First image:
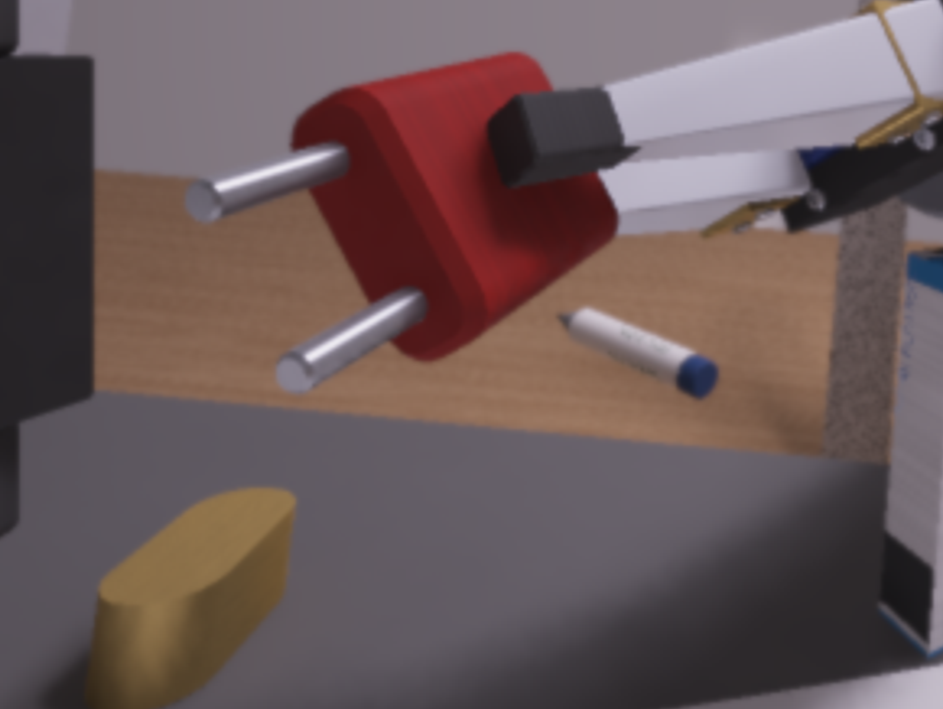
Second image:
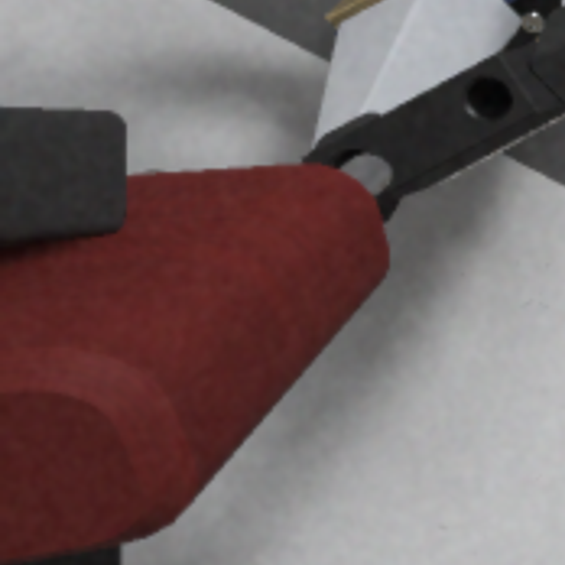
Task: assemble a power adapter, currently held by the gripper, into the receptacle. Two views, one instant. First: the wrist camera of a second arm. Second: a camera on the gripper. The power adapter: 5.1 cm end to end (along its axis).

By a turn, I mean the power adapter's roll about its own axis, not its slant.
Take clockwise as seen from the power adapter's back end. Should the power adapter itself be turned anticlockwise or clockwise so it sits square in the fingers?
clockwise

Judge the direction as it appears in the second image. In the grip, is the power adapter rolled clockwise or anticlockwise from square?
anticlockwise

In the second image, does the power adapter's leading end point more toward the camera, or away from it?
away

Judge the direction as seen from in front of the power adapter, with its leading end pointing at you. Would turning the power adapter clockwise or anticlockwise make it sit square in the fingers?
anticlockwise
